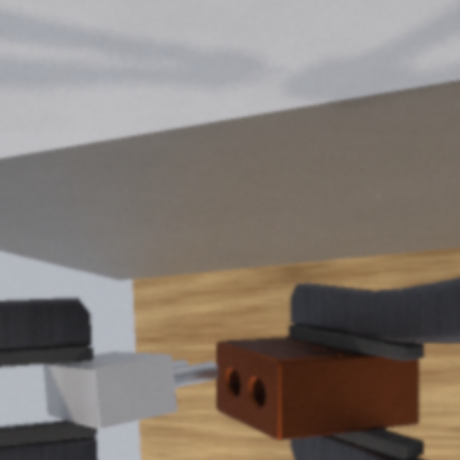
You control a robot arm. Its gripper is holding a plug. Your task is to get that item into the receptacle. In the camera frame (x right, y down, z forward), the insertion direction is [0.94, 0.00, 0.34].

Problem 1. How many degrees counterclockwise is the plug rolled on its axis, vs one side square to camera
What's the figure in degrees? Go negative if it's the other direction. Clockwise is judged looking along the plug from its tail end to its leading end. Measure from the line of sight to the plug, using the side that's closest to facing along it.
-9

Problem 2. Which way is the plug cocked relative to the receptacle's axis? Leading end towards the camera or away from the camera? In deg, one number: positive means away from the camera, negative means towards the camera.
10

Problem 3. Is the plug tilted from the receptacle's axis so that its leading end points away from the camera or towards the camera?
away

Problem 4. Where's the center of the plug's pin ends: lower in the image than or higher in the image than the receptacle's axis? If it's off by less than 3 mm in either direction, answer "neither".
higher

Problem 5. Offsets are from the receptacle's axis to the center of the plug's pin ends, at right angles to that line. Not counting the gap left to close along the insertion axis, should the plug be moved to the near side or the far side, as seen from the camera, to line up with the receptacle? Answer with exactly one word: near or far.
near

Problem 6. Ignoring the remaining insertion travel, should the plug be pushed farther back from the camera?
No.

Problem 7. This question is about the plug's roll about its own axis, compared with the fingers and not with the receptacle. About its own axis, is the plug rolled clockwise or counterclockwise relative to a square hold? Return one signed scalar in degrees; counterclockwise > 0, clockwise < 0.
-1

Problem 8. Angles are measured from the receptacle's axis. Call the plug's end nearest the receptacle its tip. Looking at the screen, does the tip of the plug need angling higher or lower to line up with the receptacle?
Lower

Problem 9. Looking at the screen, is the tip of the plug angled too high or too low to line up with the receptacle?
Too high

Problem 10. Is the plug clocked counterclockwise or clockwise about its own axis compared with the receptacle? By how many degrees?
7° counterclockwise

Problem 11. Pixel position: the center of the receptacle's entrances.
(244, 387)

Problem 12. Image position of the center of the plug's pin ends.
(197, 369)

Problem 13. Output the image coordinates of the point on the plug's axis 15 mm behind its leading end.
(127, 383)

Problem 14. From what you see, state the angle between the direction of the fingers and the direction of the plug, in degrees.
12

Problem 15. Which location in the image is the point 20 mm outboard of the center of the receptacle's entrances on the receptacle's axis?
(138, 397)

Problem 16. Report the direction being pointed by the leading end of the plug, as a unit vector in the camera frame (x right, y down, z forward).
[0.85, -0.04, 0.52]

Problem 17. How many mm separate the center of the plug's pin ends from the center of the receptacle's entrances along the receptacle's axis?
6.4 mm

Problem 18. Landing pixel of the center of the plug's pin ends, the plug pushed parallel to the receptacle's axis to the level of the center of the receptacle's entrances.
(229, 367)
